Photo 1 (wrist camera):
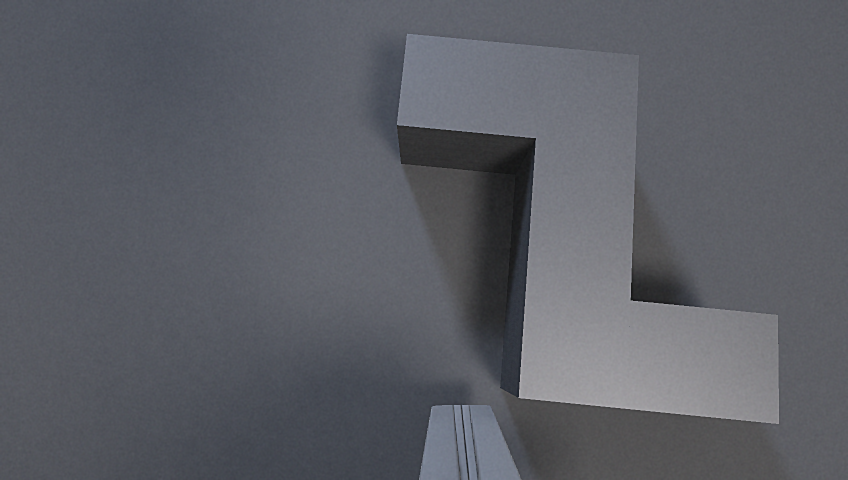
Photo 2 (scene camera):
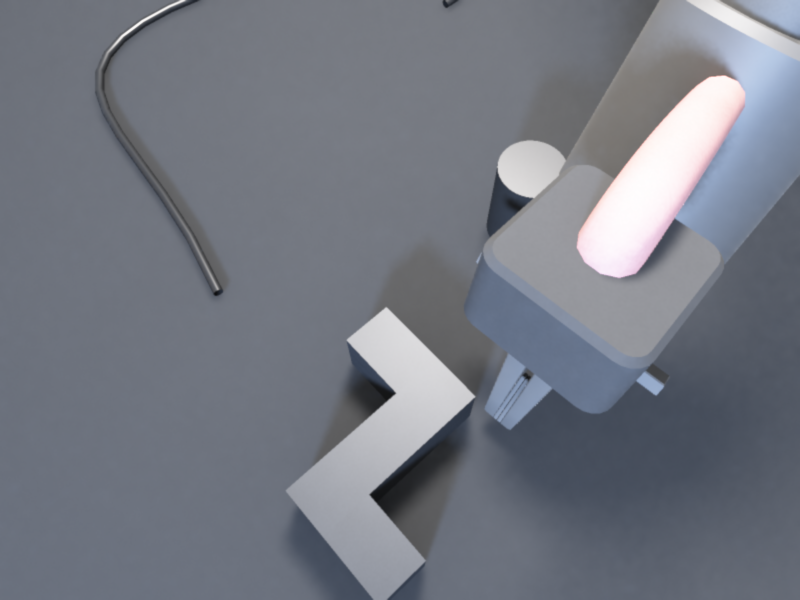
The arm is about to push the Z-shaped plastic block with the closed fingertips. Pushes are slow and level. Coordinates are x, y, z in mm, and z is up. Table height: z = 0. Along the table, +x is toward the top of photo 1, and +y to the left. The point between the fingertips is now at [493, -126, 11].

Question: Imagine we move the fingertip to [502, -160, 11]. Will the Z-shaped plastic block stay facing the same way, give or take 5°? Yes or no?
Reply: No
